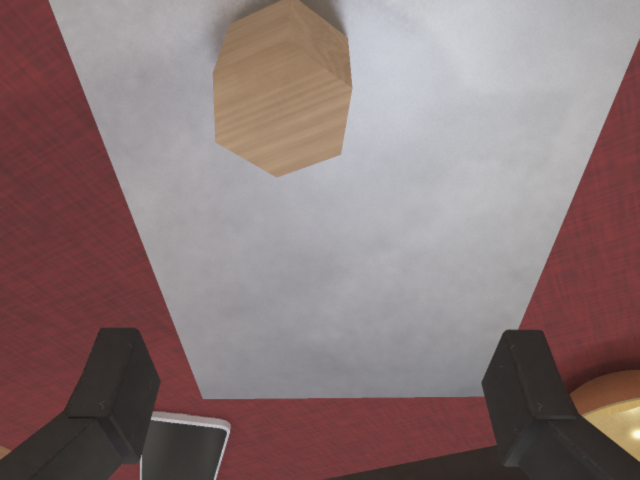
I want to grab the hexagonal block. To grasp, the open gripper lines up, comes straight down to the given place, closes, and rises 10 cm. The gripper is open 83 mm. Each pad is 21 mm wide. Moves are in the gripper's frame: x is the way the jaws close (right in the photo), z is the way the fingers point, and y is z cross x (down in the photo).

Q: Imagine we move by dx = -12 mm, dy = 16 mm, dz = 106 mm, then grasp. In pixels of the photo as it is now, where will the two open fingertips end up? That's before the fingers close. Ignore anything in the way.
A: (195, 159) and (393, 160)

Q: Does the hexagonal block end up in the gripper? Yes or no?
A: No
